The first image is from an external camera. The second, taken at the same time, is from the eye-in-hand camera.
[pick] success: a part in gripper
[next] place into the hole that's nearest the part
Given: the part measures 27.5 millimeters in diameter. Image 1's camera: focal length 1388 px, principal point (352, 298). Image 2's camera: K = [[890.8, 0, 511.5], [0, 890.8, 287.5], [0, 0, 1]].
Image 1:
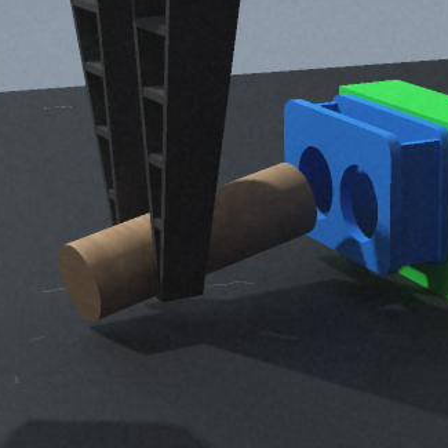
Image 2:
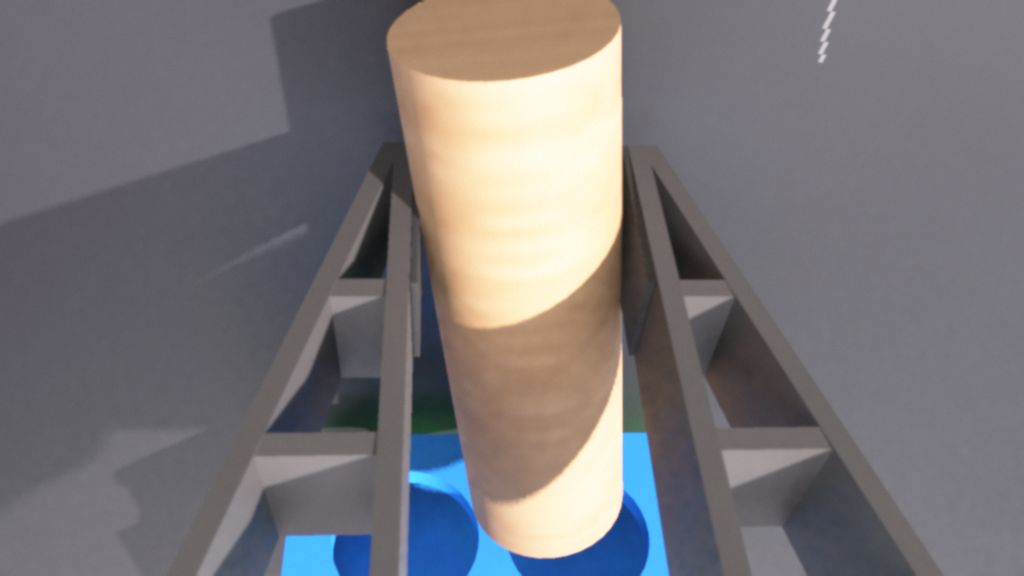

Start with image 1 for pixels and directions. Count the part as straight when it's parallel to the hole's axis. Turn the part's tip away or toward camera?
toward
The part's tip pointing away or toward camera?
away
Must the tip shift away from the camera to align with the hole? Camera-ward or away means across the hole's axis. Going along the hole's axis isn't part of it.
yes
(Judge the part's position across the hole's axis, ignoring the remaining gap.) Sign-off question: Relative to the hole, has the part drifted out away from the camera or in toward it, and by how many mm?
In toward the camera, 6 mm
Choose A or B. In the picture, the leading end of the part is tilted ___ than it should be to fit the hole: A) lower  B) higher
B
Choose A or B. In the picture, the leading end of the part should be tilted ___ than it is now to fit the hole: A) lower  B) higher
A
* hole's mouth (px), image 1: (315, 183)
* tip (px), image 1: (294, 198)
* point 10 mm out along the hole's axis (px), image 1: (291, 186)
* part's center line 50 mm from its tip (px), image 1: (179, 243)
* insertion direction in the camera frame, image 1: [0.87, -0.17, 0.46]
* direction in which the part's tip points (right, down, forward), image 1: [0.78, -0.35, 0.52]
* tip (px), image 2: (546, 491)
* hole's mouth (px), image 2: (577, 534)
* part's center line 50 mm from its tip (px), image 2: (526, 283)
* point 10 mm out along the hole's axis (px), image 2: (584, 510)
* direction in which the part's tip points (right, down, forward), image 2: [0.08, 0.76, 0.65]
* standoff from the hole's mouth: 13 mm
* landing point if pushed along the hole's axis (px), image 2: (539, 522)
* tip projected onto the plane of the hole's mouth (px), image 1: (324, 193)
